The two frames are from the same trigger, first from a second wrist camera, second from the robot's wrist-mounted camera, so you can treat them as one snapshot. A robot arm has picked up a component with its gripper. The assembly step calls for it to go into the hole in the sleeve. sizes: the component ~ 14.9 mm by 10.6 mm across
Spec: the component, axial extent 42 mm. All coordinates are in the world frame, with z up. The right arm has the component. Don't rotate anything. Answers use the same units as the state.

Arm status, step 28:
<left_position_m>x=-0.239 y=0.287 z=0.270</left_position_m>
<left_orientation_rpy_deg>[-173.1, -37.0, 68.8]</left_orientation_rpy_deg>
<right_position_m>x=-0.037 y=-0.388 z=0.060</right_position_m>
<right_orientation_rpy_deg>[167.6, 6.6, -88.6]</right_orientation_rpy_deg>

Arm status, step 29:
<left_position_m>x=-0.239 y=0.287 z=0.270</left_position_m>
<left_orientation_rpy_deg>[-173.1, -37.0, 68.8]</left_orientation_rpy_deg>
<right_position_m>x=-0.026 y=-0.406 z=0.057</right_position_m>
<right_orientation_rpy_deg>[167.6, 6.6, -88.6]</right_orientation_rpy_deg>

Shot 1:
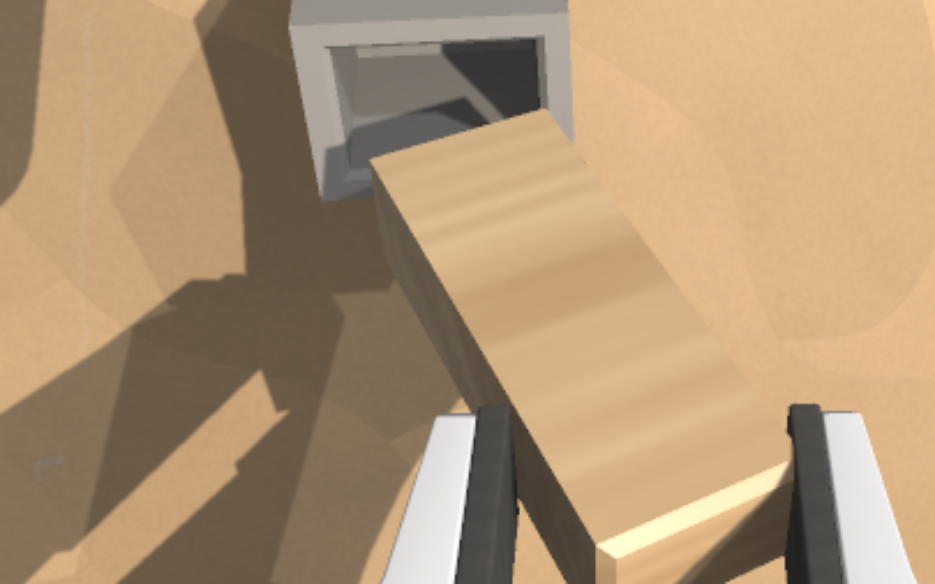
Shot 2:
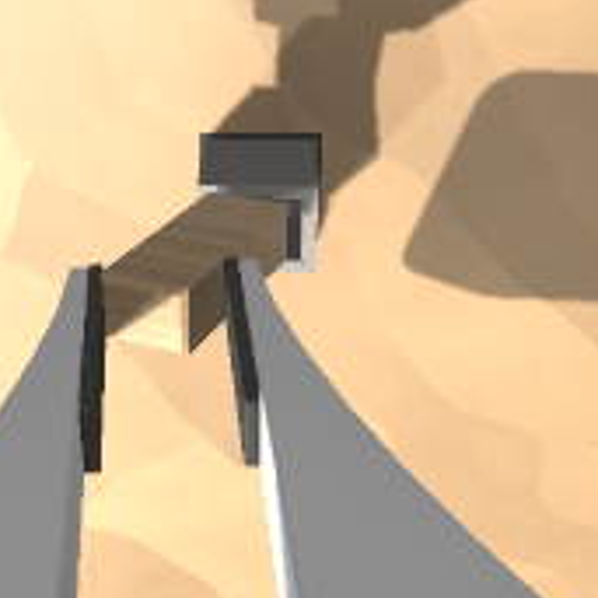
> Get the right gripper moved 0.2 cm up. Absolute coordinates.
x=-0.026 y=-0.406 z=0.059
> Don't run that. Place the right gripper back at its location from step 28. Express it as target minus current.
x=-0.011 y=0.018 z=0.003
